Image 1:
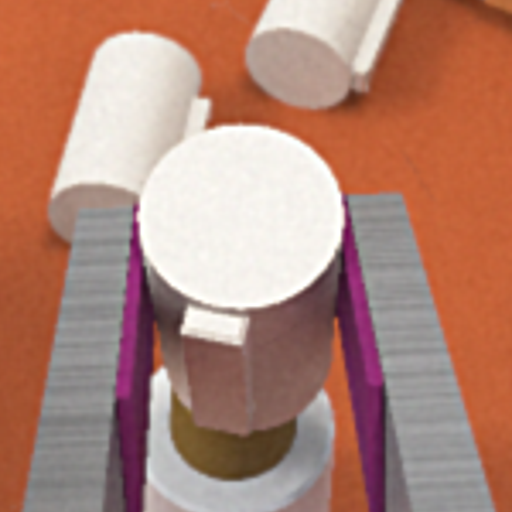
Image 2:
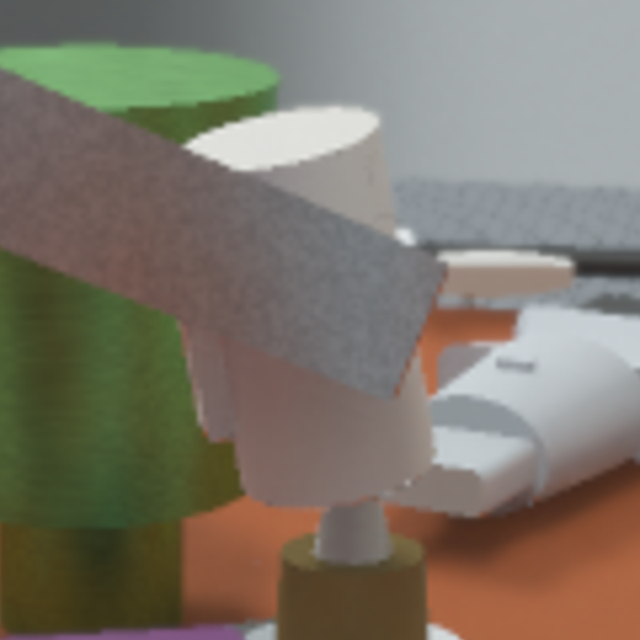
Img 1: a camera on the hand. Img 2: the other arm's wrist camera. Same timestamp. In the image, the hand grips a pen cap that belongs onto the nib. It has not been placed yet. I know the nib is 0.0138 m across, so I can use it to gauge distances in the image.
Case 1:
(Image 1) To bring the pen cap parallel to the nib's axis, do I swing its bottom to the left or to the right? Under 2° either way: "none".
none

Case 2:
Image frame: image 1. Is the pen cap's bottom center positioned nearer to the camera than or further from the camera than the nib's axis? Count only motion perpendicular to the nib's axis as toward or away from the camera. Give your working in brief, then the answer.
Image 1: bottom at [247, 349], nib at [230, 341]
Image 2: bottom at [339, 470], nib at [353, 482]
Let g be the gap along the axis, d the offset away from image 1's camera, and s the offset to the right in image 1
s ≈ 1.7 mm
In image 1 it looks -0.8 mm out along the axis: 0.56 g + 0.83 d - 0.01 s = -0.8
In image 2 it looks 0.9 mm out along the axis: 0.96 g + 0.13 d - 0.26 s = 0.9
Solving: g = 1.7 mm, d = -2.1 mm
=> Nearer

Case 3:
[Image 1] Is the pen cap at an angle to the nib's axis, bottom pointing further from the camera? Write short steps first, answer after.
If it were straight, the pen cap would be seen about 33° from end-on
It's seen about 22° from end-on
Its upper end leans 33 - 22 = 11° nearer to the camera, so its bottom points further from the camera
=> Yes
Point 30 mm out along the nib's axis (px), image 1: [223, 143]
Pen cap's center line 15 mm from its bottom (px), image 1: [244, 285]
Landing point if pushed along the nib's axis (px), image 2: [339, 490]
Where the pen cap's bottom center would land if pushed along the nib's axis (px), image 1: [247, 359]

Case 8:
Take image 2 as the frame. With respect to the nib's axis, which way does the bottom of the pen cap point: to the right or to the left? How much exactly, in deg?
11° right

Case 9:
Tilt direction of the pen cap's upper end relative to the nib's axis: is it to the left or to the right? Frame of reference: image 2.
Left
